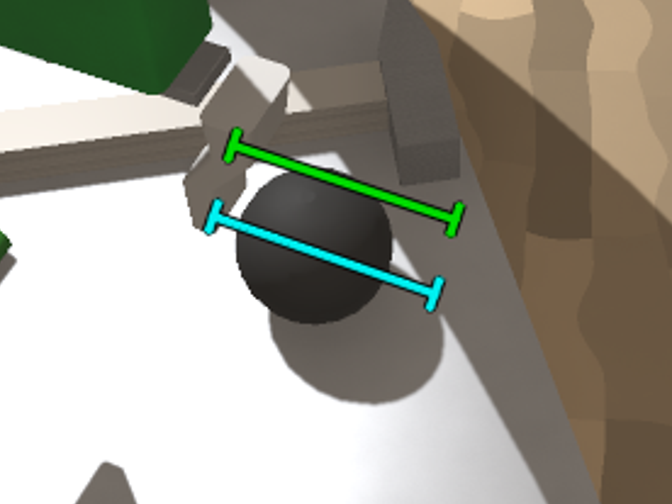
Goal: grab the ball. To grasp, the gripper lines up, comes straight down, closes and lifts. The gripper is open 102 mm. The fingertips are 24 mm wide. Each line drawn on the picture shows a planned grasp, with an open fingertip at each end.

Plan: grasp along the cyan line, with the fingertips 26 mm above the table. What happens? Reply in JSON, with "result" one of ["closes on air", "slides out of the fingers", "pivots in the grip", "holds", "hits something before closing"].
{"result": "holds"}
